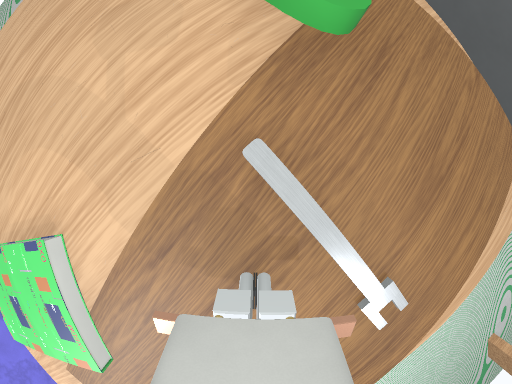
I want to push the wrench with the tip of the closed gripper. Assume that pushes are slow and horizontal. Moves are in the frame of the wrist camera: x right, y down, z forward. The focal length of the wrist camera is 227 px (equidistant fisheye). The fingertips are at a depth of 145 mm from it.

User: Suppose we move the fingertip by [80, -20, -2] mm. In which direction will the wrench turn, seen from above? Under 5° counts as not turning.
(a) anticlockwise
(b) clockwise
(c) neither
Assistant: c

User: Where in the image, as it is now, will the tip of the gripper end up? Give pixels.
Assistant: [369, 249]

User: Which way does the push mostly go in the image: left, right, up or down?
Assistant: right

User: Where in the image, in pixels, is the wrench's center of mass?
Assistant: [344, 254]
